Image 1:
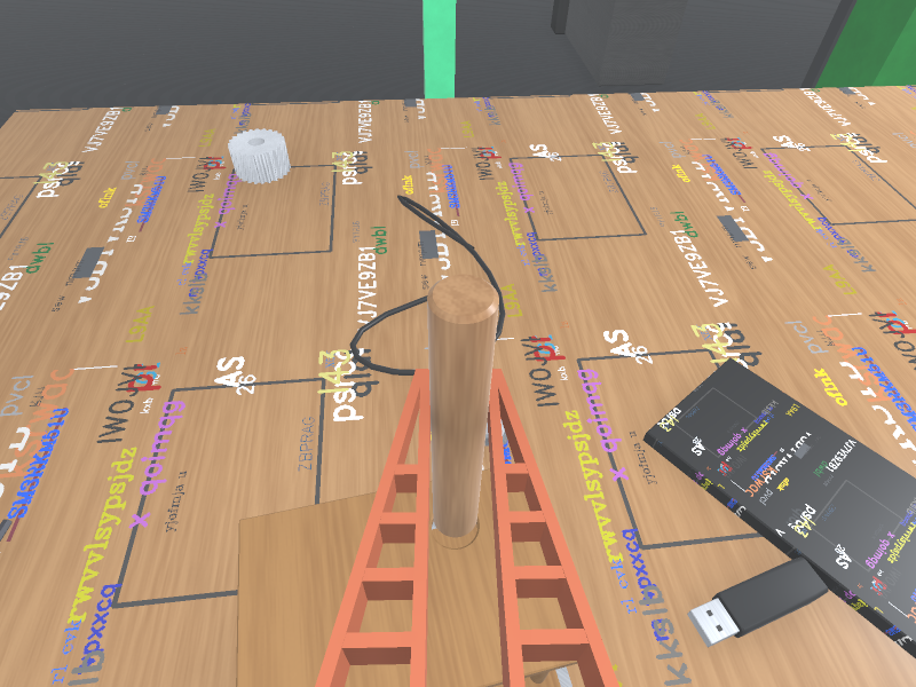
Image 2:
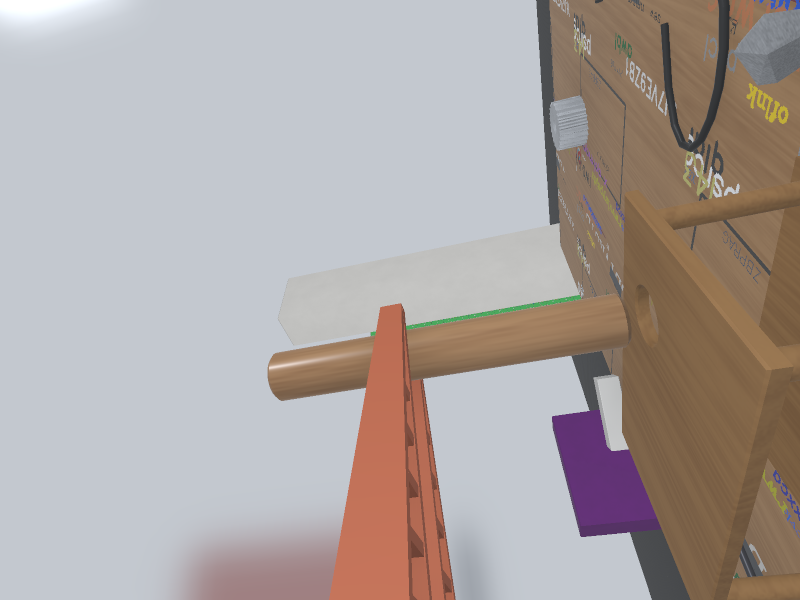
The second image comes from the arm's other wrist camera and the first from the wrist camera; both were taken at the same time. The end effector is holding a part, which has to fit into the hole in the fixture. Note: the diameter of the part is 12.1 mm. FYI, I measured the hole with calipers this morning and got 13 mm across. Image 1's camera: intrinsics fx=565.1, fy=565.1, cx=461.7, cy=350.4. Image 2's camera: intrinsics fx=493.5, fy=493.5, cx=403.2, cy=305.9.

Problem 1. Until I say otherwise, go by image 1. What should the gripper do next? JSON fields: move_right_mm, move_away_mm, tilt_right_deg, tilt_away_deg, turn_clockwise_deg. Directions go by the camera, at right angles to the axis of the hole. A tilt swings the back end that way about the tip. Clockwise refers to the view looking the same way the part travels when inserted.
{"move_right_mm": -0.1, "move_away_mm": 0.0, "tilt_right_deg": 0, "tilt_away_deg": 0, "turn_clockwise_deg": 0}
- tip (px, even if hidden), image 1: (455, 517)
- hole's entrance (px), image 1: (454, 525)
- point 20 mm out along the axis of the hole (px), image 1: (455, 490)
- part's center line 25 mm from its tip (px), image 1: (456, 471)
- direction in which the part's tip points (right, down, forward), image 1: [-0.03, 0.67, 0.74]
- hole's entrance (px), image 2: (645, 315)
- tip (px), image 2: (623, 319)
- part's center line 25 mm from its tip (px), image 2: (509, 338)
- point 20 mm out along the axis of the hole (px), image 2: (552, 331)
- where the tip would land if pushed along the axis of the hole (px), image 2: (646, 315)
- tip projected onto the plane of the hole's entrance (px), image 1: (454, 525)
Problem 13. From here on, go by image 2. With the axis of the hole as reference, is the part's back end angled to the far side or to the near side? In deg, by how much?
0 degrees
